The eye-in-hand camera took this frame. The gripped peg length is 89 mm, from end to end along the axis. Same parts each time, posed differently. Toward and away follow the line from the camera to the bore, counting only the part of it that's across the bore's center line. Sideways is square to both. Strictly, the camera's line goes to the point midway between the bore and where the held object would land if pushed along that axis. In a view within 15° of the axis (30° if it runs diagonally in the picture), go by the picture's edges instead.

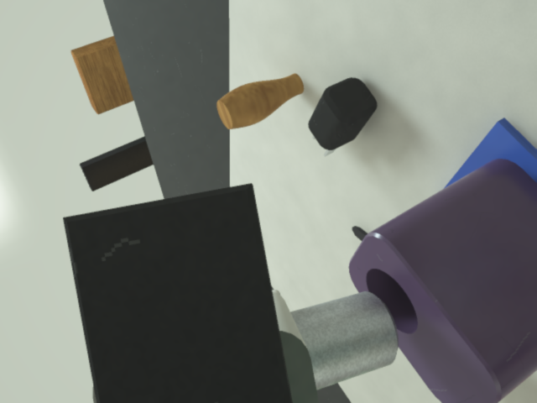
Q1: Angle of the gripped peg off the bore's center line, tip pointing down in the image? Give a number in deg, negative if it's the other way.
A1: +14

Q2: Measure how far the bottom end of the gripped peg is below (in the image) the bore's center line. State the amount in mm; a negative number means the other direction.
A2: +5.2

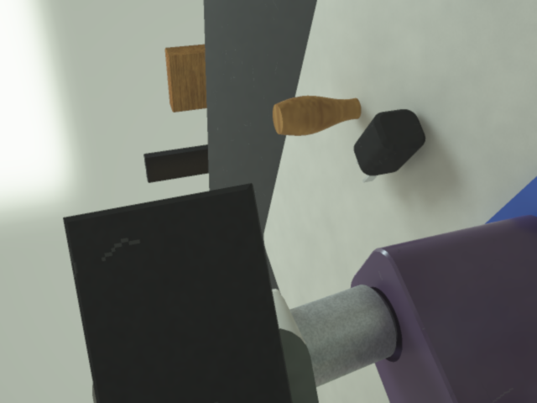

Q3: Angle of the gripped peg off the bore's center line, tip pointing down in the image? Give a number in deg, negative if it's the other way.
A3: -5

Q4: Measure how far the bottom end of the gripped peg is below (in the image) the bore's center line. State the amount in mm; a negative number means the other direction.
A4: -2.1

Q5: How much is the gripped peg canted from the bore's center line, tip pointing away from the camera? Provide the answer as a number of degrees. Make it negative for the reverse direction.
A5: +4

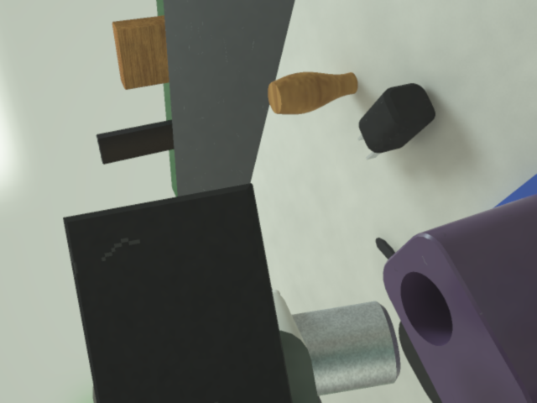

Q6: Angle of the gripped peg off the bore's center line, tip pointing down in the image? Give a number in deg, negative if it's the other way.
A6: +12

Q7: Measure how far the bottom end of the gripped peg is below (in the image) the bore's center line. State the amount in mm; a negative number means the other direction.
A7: +5.2

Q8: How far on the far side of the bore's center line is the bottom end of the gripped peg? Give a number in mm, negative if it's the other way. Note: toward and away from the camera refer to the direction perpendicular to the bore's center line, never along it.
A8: -3.5

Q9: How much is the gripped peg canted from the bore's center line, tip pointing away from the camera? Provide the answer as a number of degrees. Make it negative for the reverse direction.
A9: -15

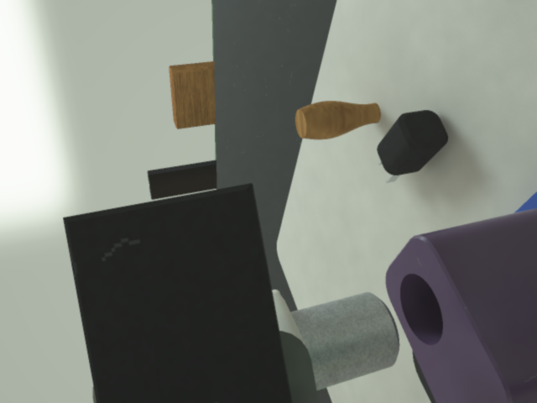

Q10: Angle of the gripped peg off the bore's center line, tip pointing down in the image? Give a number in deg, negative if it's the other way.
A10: 0

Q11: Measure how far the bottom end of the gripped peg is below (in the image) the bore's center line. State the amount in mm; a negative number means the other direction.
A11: +2.8

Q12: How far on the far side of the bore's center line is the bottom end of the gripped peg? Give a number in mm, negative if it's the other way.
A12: -4.3

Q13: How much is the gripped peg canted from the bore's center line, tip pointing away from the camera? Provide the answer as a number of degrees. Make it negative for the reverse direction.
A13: +2

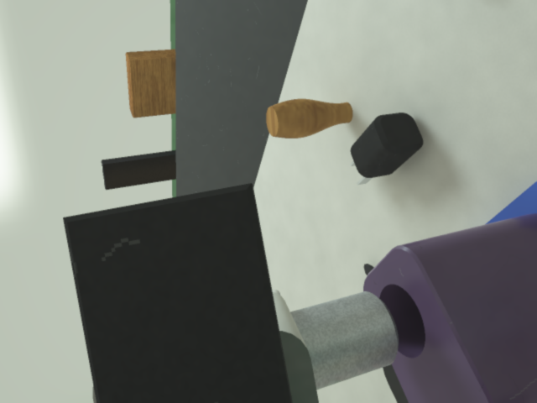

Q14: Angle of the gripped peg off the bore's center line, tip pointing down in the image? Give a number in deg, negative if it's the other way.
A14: 0

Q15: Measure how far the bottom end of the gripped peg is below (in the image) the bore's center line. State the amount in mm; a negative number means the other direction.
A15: -0.2

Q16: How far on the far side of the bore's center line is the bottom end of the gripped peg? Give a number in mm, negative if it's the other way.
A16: +0.1

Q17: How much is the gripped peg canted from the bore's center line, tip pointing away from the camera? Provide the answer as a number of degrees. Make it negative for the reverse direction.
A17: 0

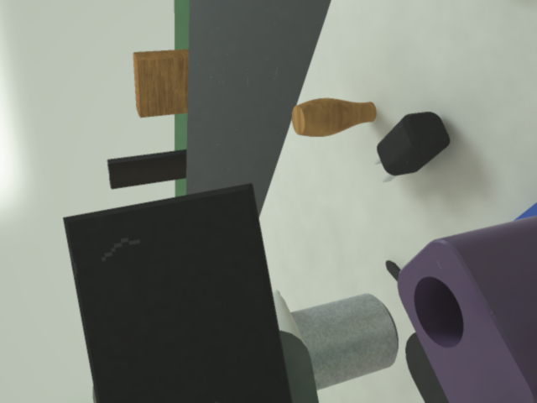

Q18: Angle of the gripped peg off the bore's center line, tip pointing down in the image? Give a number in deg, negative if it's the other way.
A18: +1

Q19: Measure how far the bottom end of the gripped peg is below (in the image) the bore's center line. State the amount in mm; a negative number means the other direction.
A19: -0.2

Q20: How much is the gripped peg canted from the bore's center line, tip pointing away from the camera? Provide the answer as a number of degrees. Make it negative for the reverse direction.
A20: 0

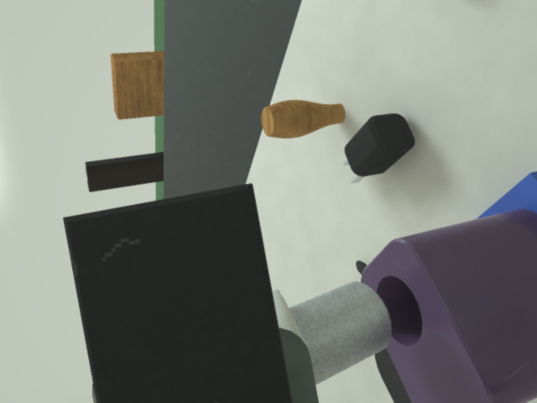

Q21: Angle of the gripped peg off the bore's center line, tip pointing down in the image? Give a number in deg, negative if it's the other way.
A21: -6

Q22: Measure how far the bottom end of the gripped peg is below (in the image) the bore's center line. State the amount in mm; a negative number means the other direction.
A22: -2.0

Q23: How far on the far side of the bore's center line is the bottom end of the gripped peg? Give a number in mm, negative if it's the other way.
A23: -0.9

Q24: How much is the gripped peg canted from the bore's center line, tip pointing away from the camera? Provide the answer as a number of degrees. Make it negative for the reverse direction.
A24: +5

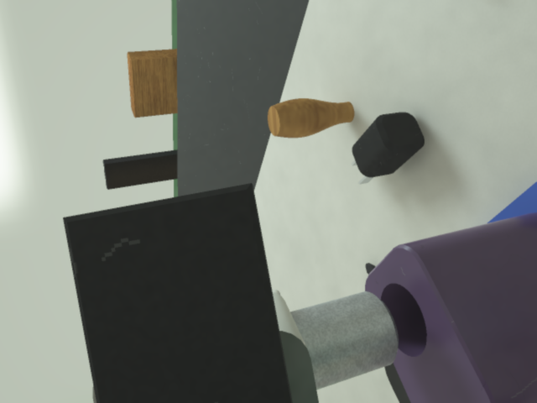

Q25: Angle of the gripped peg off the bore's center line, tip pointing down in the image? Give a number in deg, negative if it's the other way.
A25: 0

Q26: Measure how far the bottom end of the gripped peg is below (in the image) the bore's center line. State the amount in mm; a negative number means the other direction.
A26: 0.0

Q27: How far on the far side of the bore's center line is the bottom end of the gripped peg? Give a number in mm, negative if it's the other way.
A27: 0.0

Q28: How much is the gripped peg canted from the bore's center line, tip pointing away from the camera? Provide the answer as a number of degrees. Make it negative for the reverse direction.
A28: 0
